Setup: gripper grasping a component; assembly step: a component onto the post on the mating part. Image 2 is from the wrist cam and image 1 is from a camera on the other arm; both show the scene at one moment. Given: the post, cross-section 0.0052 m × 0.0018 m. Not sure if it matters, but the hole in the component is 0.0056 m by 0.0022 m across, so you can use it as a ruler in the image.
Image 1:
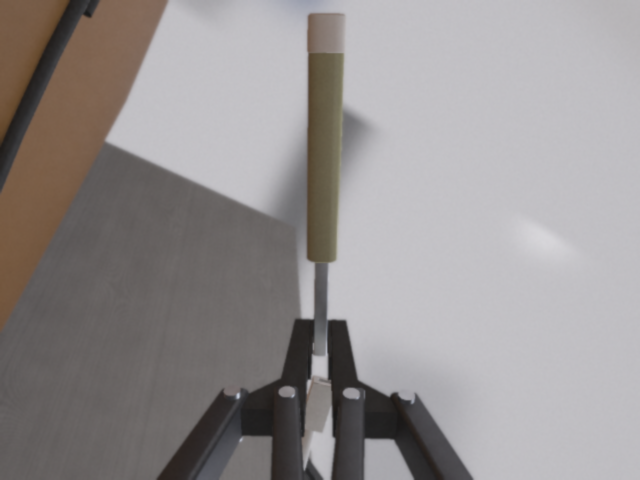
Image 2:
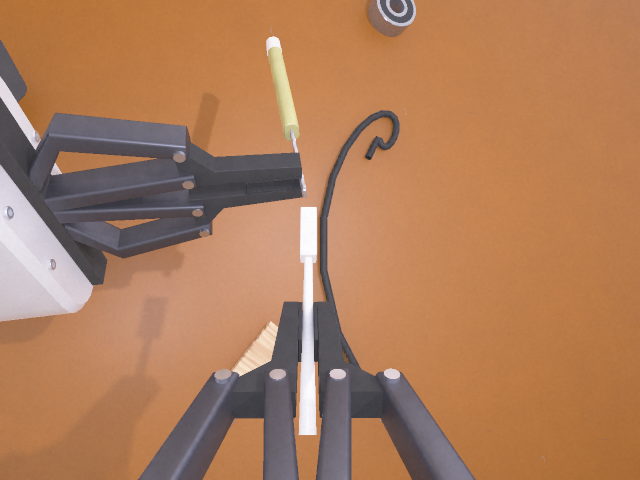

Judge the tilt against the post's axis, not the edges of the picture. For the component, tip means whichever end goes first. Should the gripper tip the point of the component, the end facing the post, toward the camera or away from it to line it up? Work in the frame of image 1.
Toward the camera

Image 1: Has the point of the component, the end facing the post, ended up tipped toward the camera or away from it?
Away from it

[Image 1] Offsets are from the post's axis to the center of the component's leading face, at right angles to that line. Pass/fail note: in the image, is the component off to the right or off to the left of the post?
Off to the right

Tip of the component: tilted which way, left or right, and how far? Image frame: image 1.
14° to the right

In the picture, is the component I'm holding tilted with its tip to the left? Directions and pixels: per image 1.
No

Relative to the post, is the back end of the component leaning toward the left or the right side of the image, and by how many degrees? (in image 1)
Toward the left side, 14 degrees
